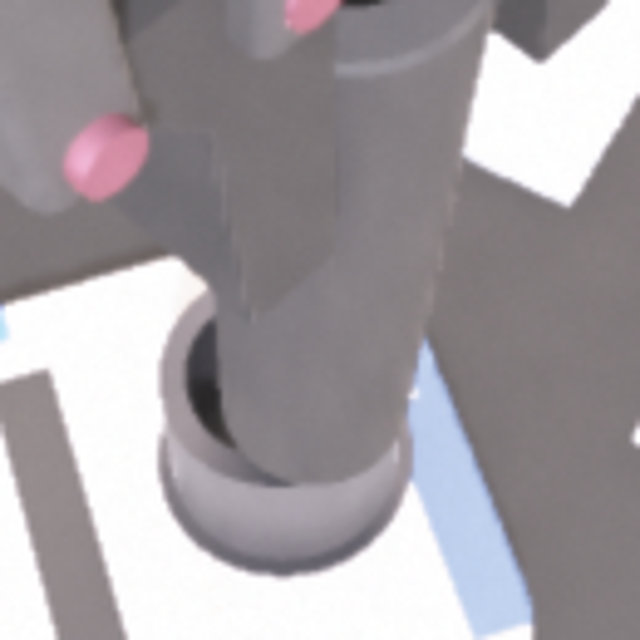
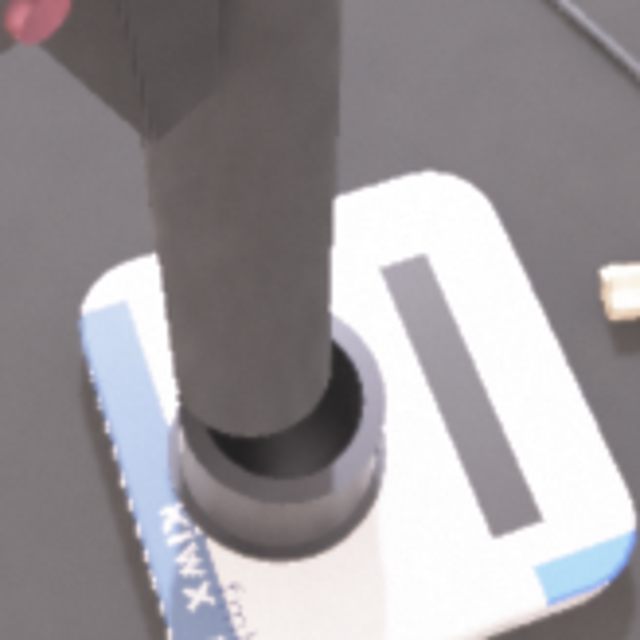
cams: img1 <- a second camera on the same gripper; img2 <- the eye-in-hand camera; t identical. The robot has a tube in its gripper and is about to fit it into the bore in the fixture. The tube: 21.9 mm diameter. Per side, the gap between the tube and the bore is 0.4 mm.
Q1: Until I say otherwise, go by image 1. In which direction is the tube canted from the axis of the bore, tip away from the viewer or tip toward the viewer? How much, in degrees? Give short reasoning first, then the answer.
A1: If it were straight, the tube would be seen about 26° from end-on
It's seen about 18° from end-on
Its upper end leans 26 - 18 = 8° toward the viewer, so its tip points away from the viewer
So: away, 8°

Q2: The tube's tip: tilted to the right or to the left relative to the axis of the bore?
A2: left

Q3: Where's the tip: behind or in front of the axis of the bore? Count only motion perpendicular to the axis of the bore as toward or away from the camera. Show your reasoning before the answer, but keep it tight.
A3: Image 1: tip at (315, 393), bore at (279, 372)
Image 2: tip at (250, 362), bore at (282, 397)
Let g be the gap along the axis, d the offset away from image 1's camera, and s the offset to the right in image 1
s ≈ 4.1 mm
In image 1 it looks -2.6 mm out along the axis: 0.45 g + 0.89 d - 0.02 s = -2.6
In image 2 it looks 4.3 mm out along the axis: 0.32 g - 0.93 d - 0.16 s = 4.3
Solving: g = 2.9 mm, d = -4.3 mm
So: in front
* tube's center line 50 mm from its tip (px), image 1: (327, 223)
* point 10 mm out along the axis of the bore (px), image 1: (277, 333)
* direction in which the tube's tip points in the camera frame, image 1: [-0.04, 0.40, 0.91]
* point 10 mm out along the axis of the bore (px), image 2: (284, 372)
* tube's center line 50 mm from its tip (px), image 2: (240, 150)
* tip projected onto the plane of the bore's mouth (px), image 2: (250, 369)
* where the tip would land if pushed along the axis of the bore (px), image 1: (315, 403)
